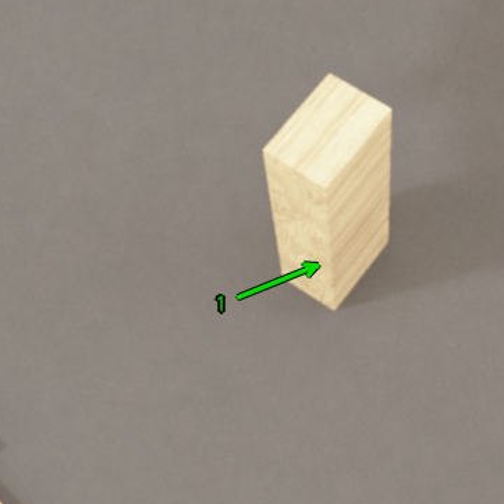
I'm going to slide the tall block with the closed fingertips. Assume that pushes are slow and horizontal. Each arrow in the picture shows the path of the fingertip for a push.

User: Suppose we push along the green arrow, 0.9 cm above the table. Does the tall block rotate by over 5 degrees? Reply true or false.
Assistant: false
